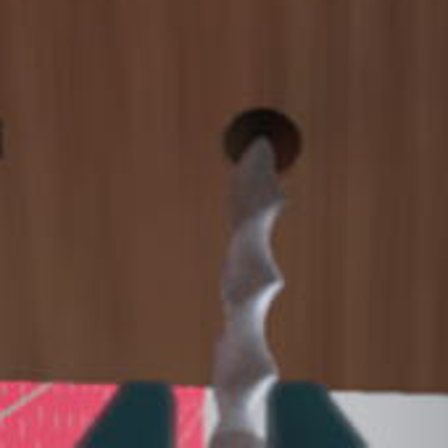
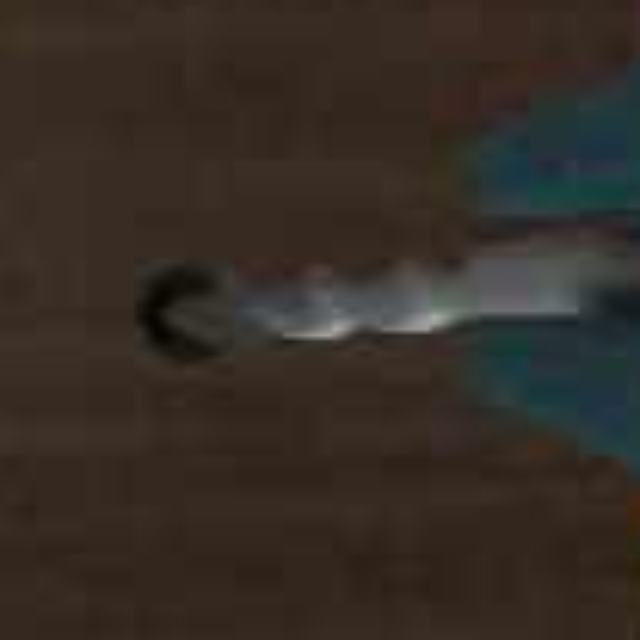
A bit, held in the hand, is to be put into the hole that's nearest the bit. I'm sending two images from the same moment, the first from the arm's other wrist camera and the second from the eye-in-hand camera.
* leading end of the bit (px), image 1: [261, 162]
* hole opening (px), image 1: [262, 145]
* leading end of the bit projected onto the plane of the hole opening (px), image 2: [182, 315]
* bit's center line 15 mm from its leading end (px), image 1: [250, 306]
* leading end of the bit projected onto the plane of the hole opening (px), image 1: [262, 150]
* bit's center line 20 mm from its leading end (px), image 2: [401, 293]
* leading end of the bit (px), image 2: [195, 313]
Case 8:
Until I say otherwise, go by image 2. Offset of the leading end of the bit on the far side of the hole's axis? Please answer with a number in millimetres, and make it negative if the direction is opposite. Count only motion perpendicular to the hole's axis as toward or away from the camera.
-0.3
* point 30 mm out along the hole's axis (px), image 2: [511, 279]
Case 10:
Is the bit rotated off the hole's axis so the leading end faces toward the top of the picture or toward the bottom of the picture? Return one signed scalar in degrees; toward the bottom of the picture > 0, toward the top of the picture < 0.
0
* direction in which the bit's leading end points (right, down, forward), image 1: [0.05, -0.37, 0.93]
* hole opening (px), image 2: [188, 315]
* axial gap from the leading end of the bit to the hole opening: 1.5 mm
